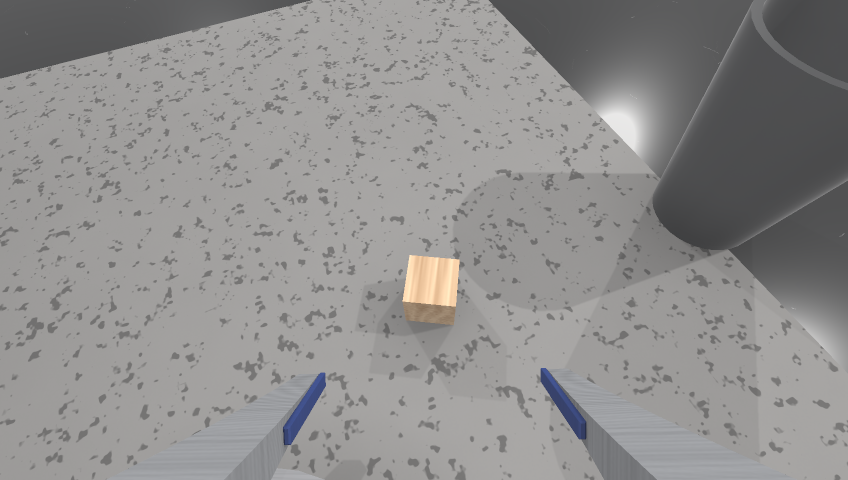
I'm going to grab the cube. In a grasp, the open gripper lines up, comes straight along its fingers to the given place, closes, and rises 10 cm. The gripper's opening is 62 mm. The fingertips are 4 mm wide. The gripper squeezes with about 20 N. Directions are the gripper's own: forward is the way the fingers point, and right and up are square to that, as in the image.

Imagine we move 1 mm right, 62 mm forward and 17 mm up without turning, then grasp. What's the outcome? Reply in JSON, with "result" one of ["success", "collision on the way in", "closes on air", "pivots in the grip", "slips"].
{"result": "success"}

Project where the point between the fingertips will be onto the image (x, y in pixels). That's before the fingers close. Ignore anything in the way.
(433, 282)

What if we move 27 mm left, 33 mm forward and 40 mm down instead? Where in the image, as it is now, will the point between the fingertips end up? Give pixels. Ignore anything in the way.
(362, 447)
